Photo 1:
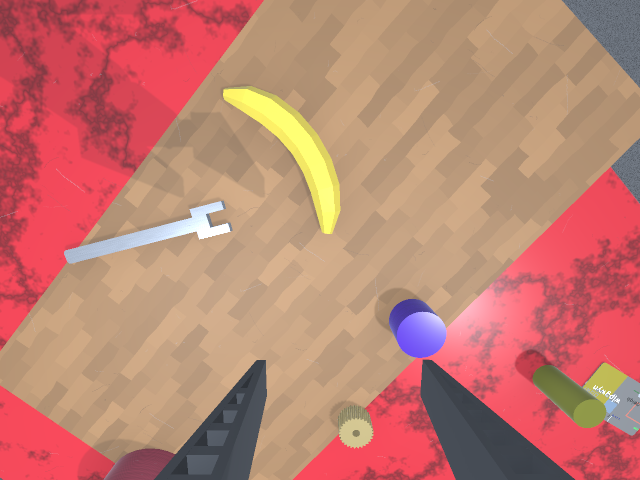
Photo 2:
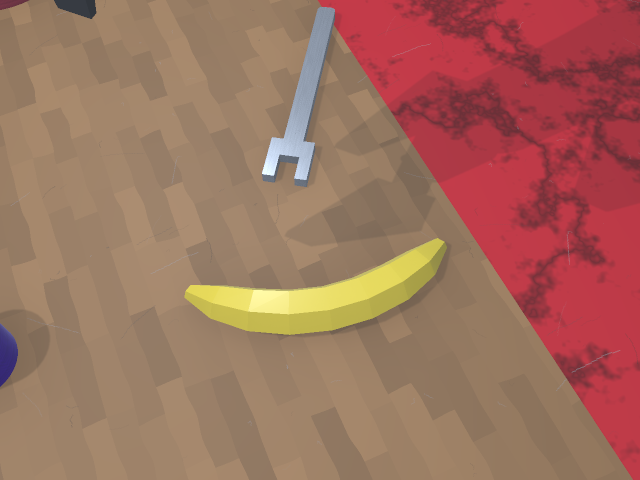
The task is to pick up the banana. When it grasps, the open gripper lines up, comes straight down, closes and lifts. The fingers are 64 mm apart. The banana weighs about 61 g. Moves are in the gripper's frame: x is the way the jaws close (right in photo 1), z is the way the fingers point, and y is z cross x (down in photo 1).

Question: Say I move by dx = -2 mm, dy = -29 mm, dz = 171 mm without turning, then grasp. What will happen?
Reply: It slips out of the fingers as they lift.

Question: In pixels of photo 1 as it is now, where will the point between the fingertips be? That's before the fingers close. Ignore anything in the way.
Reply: (327, 238)

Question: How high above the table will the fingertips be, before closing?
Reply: 7 mm

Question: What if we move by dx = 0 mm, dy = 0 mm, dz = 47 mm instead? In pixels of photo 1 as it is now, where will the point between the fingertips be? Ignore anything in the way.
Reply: (337, 326)

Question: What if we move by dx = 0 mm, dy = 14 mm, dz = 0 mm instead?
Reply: (343, 407)
